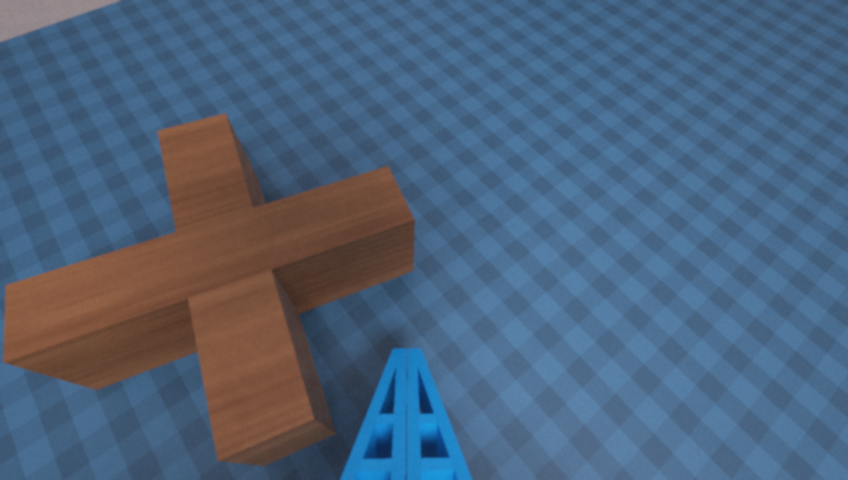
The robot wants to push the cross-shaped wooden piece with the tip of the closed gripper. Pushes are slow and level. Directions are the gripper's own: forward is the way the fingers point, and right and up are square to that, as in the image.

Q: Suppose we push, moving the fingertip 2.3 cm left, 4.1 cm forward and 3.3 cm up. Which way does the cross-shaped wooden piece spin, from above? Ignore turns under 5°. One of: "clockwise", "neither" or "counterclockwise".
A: counterclockwise

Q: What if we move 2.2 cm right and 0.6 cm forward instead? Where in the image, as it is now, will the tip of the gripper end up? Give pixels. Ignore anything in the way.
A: [483, 348]

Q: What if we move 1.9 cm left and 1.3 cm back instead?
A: [330, 394]

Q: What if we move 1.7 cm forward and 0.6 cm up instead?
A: [407, 310]
